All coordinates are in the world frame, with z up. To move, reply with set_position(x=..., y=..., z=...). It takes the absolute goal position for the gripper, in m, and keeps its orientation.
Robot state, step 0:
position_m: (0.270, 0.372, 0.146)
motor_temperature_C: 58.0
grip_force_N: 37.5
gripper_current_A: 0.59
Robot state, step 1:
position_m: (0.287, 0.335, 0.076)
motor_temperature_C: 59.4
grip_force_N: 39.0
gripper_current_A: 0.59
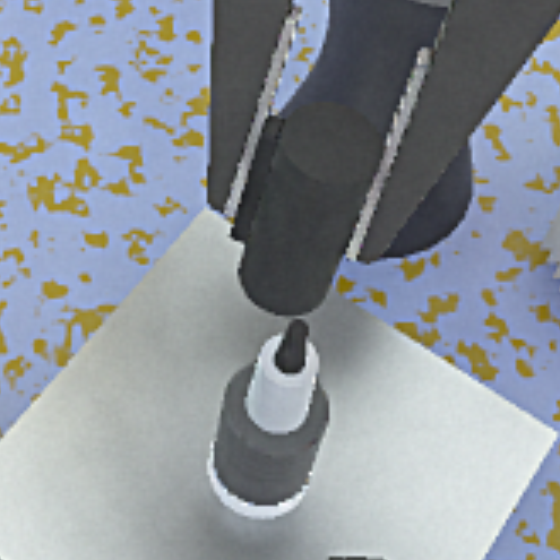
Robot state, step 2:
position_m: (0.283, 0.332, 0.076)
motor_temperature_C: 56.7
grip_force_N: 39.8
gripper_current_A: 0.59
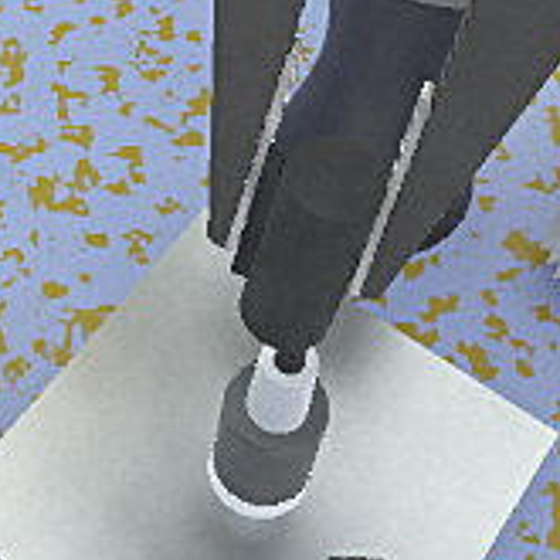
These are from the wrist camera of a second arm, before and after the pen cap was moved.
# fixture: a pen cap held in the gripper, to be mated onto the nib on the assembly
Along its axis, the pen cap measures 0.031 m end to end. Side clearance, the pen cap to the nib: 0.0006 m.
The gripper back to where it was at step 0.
set_position(x=0.270, y=0.372, z=0.146)
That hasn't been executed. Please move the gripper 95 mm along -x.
set_position(x=0.188, y=0.332, z=0.076)
